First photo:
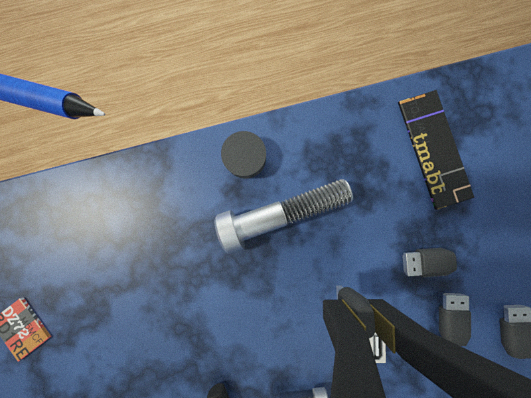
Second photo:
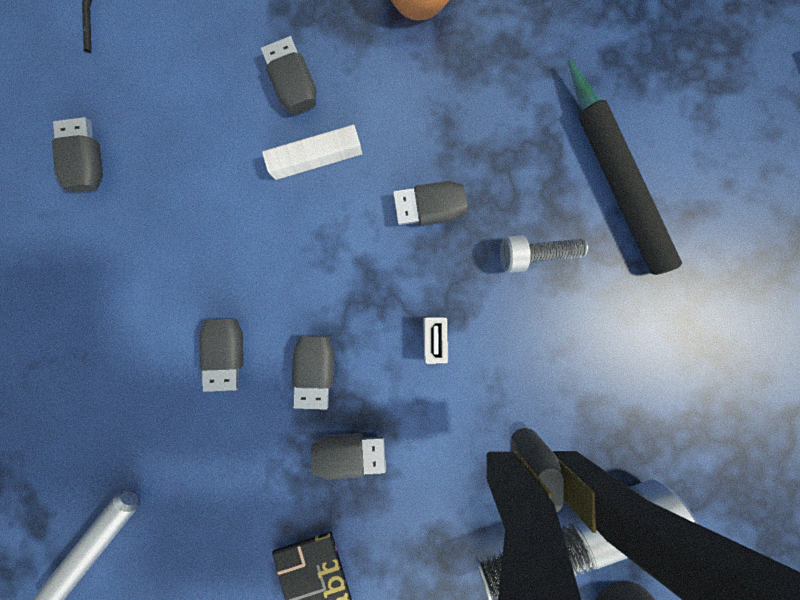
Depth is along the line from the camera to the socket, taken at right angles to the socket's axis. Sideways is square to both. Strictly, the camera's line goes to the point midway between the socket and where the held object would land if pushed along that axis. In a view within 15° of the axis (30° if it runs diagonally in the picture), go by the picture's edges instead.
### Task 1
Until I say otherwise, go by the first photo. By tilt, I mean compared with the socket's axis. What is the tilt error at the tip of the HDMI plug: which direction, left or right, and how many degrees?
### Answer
Left, 4°
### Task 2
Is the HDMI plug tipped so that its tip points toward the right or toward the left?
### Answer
Its tip points toward the left.
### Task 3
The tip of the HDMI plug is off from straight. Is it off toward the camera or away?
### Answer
away
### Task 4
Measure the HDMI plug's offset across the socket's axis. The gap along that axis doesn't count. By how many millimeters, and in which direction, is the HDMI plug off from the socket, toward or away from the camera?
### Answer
43.6 mm toward the camera
